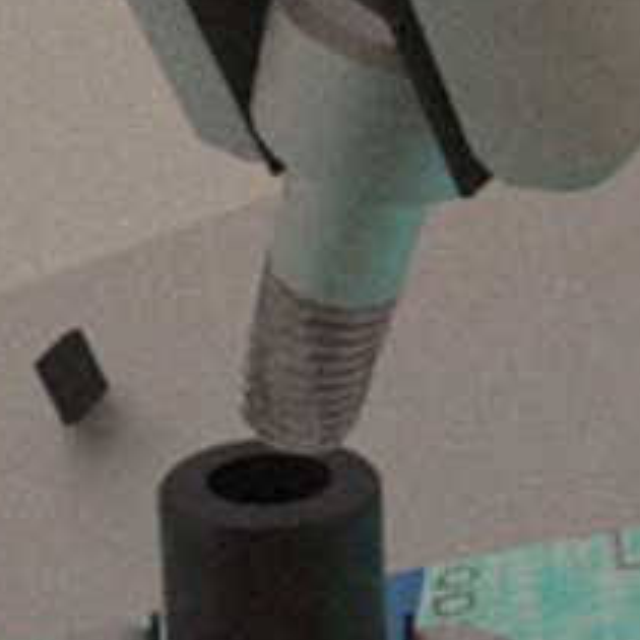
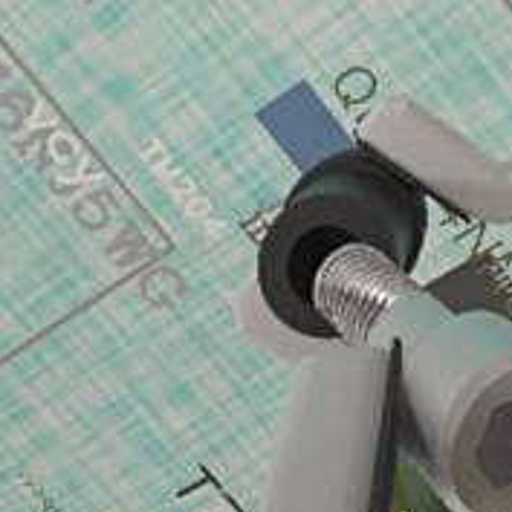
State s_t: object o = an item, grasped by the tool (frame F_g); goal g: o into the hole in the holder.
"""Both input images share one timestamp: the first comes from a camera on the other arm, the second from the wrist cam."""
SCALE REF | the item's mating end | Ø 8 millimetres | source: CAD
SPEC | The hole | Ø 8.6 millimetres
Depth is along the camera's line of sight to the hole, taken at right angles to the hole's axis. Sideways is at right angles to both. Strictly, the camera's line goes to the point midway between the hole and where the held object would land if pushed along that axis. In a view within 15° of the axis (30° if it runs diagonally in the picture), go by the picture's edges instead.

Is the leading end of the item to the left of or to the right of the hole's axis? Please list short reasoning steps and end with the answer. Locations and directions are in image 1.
Tip at (296, 404), hole at (269, 477)
Gap along the axis ≈ 5.8 mm
Pushed straight in, it lands at (300, 493)
Its miss has a component of 30.3 px to the right
Scale that way ≈ 15.34 px/mm
Offset = 30.3 / 15.34 = 2.0 mm
=> right
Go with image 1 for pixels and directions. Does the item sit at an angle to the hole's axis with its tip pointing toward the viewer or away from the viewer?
away
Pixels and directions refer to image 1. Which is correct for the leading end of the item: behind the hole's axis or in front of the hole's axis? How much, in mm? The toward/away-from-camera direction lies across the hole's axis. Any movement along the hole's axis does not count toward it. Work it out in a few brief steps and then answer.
Image 1: tip at (296, 404), hole at (269, 477)
Image 2: tip at (349, 281), hole at (327, 266)
Let g be the gap along the axis, d the offset away from image 1's camera, and s the offset to the right in image 1
s ≈ 2.0 mm
In image 1 it looks 4.3 mm out along the axis: 0.92 g + 0.4 d - 0.01 s = 4.3
In image 2 it looks 2.7 mm across the axis (right is positive): -1.0 d + 0.03 s = 2.7
Solving: g = 5.8 mm, d = -2.6 mm
=> 2.6 mm in front
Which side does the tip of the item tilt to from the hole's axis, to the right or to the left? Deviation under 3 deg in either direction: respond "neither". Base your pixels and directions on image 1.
left
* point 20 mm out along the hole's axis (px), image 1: (256, 179)
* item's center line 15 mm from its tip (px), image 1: (345, 227)
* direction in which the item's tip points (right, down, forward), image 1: [-0.16, 0.79, 0.59]
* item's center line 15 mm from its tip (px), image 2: (421, 350)
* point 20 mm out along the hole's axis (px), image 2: (284, 330)
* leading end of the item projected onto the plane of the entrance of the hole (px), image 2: (358, 266)
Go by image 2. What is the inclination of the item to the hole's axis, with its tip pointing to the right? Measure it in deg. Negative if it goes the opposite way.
-32
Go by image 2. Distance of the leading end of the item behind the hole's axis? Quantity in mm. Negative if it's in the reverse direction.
-1.8
